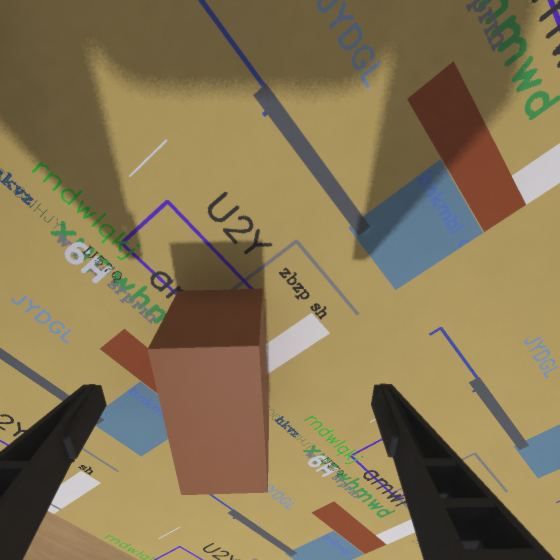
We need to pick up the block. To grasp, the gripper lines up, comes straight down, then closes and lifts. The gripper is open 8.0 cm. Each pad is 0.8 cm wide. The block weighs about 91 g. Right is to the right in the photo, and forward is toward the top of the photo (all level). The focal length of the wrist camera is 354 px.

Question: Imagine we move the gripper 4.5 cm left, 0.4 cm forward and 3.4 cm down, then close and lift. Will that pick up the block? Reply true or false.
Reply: false

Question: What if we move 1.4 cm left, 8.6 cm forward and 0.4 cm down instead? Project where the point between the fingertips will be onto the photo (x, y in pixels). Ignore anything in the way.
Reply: (148, 58)

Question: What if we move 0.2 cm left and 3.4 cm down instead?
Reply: (241, 330)

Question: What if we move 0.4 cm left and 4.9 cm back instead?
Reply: (234, 496)

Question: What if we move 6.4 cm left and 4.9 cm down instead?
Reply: (97, 311)

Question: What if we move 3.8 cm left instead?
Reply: (111, 395)

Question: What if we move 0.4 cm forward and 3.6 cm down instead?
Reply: (247, 318)

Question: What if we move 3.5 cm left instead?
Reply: (121, 395)

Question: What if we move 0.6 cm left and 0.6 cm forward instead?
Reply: (218, 379)
